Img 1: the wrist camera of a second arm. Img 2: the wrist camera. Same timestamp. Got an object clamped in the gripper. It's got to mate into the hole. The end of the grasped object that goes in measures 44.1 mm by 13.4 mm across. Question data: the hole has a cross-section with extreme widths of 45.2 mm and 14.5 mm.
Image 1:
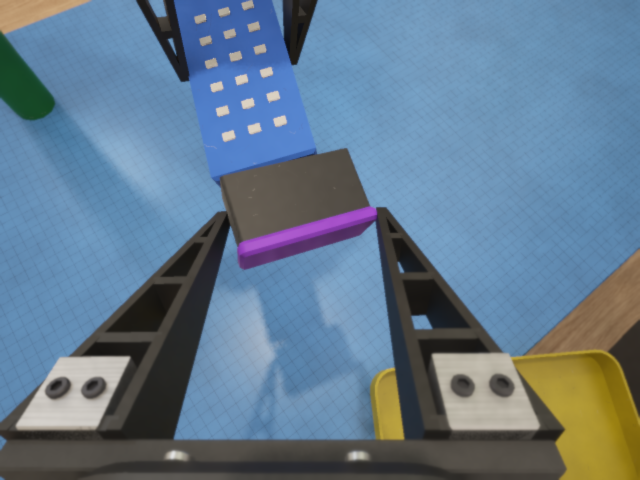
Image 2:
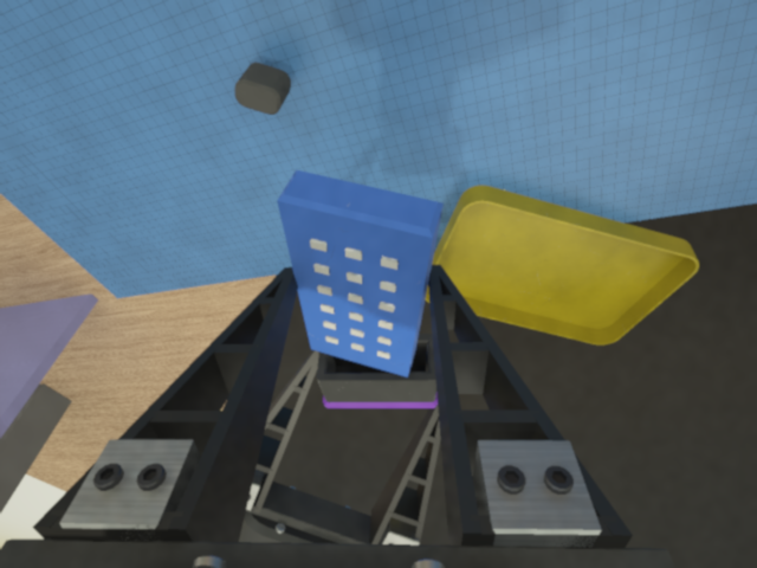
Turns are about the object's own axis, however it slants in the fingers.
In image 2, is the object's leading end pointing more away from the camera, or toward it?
Away
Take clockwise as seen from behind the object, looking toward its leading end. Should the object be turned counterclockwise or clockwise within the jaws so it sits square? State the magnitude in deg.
Counterclockwise, 16°
